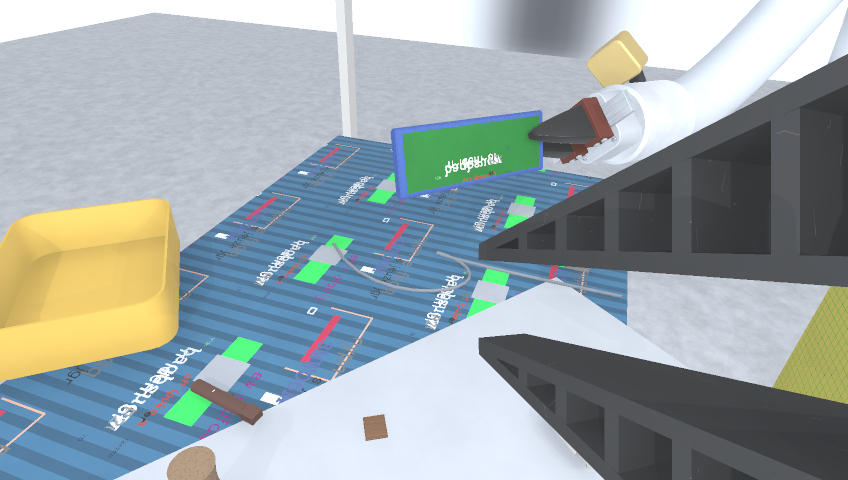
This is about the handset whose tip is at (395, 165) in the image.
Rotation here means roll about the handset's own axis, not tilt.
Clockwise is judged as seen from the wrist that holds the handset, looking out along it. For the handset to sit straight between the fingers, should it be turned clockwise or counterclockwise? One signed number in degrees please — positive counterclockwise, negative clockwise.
-31

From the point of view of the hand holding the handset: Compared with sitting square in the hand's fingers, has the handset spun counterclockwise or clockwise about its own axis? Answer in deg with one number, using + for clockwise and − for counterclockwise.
-31

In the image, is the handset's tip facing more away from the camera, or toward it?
Toward

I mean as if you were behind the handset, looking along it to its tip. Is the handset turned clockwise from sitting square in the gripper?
No
